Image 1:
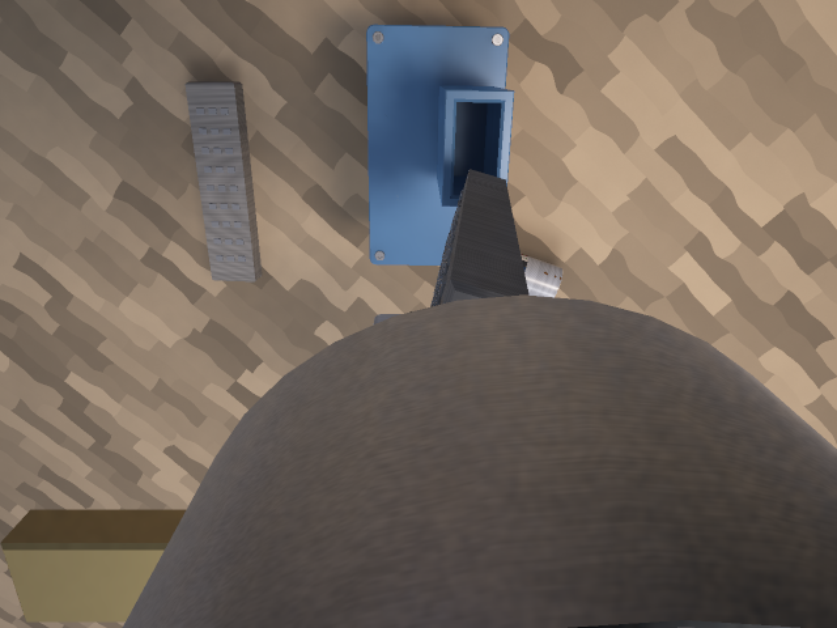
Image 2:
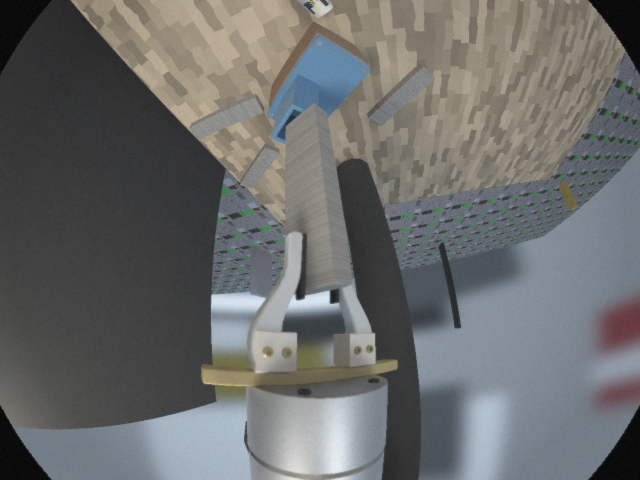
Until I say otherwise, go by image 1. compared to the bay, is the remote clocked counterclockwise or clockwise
clockwise
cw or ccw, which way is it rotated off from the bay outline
cw
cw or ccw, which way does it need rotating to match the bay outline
ccw
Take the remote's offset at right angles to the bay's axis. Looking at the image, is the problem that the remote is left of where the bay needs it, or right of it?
It's left of it.
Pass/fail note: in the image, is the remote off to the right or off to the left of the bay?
Off to the left
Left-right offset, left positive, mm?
1.1 mm
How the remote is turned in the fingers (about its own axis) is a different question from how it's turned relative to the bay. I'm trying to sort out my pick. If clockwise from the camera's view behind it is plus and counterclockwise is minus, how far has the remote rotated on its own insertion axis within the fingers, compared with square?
15°
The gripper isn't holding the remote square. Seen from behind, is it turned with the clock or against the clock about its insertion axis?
It's turned with the clock.
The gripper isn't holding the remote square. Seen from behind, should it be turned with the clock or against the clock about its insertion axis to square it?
It should be turned against the clock.
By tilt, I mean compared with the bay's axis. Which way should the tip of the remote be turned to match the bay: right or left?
Left
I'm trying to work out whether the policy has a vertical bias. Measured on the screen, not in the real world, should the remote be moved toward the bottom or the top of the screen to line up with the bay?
Top
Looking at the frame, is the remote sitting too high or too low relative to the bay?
Too low
